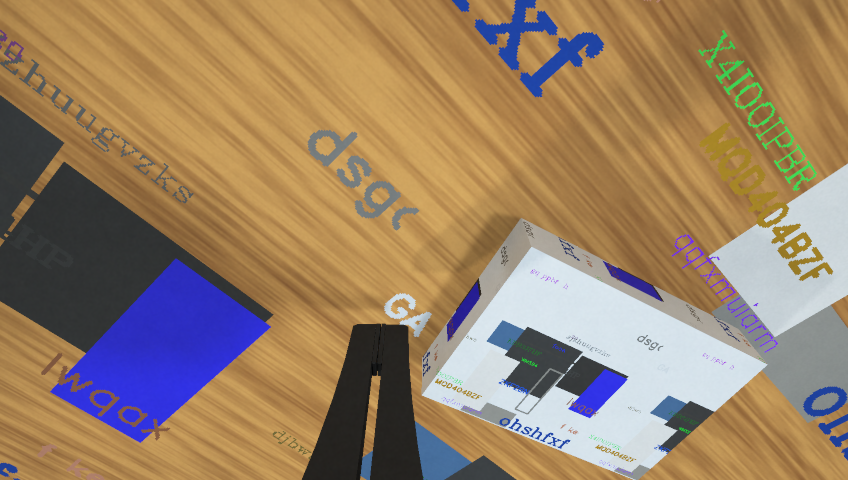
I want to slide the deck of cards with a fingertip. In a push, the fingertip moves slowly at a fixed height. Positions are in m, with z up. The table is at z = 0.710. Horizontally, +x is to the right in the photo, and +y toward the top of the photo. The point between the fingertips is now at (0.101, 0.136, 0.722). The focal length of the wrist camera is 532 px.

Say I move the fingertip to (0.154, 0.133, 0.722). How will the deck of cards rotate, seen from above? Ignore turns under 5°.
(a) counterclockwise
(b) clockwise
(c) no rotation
b

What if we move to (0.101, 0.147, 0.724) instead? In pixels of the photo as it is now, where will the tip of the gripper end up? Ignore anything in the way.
(381, 304)

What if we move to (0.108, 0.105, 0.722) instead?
(407, 403)

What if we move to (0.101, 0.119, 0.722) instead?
(383, 372)

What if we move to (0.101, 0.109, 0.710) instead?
(386, 369)
